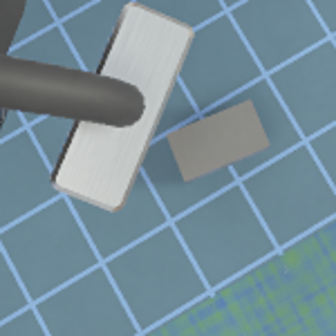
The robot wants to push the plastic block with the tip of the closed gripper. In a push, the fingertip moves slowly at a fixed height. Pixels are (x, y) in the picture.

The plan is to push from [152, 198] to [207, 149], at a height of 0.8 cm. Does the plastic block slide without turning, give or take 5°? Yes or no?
Yes
